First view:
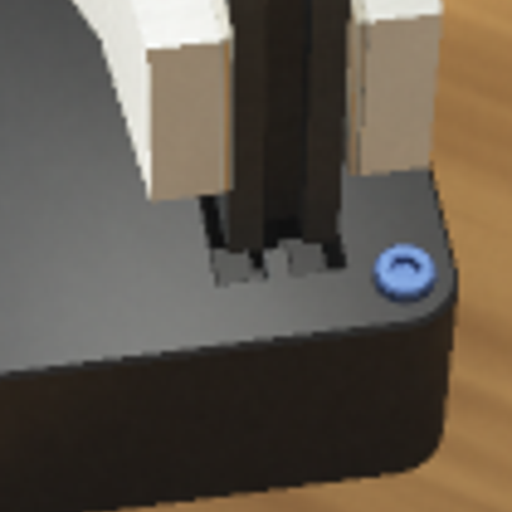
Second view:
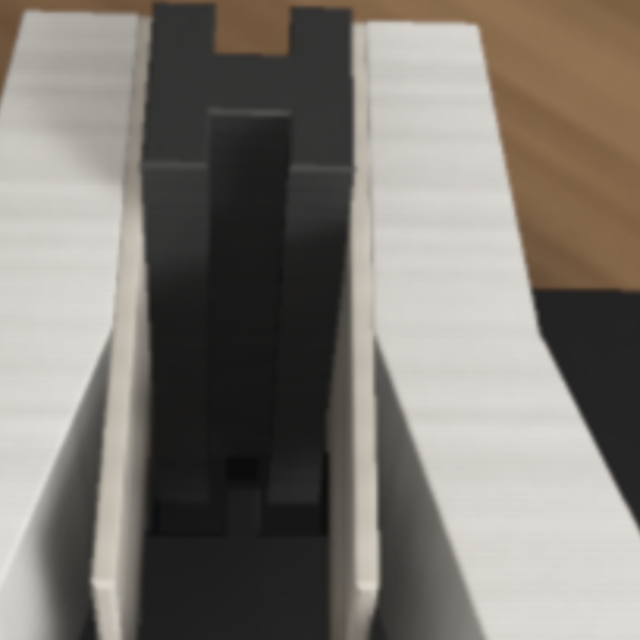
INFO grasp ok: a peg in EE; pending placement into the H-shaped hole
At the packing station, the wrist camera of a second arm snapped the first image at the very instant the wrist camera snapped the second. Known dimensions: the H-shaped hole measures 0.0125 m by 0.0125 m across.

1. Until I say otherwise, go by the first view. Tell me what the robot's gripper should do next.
It's lined up and straight, so slide it straight in.
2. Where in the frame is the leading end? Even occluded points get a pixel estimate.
(273,204)
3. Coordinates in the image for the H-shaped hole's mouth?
(270,224)
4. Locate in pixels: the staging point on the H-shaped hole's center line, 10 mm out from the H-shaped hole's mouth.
(272,162)
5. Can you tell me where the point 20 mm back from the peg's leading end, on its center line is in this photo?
(276,75)
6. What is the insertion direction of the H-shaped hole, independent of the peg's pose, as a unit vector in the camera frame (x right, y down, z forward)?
[0.03, 0.59, 0.81]
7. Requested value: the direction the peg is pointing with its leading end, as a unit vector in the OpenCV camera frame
[0.03, 0.58, 0.81]
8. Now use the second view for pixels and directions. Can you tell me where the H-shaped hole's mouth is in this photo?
(243,448)
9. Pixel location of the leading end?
(240,430)
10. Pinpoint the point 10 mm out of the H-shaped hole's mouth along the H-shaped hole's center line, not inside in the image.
(245,383)
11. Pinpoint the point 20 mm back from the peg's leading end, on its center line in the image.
(244,284)
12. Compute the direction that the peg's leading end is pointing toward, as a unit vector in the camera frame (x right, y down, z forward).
[-0.08, 0.64, 0.76]
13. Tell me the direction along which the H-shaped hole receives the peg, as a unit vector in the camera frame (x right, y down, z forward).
[-0.08, 0.64, 0.77]
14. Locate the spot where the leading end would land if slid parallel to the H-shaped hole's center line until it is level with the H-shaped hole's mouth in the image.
(239,450)
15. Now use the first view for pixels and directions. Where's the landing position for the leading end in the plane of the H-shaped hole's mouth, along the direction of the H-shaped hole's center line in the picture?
(273,222)
